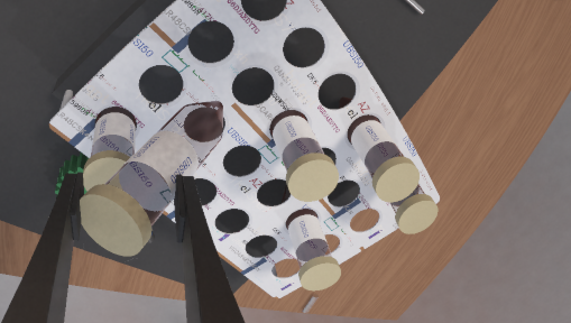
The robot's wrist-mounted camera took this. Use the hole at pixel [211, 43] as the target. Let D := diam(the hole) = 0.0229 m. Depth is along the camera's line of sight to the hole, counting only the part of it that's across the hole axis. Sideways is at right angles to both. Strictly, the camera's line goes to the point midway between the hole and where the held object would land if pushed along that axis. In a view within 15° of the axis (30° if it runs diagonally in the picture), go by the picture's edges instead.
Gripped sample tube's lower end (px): (217,105)
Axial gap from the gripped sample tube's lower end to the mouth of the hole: 32 mm
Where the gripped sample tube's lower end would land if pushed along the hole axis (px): (209,76)
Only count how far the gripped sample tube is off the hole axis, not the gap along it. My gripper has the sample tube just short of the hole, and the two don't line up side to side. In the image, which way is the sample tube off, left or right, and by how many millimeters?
Left, 6 mm
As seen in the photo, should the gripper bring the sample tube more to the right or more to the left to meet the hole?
It should bring it more to the right.
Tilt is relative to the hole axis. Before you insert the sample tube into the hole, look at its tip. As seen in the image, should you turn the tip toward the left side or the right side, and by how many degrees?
The left side, 30 degrees
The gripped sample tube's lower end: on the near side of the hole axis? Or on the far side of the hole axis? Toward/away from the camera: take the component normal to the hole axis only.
Far side
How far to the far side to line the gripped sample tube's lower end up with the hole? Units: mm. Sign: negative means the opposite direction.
-17
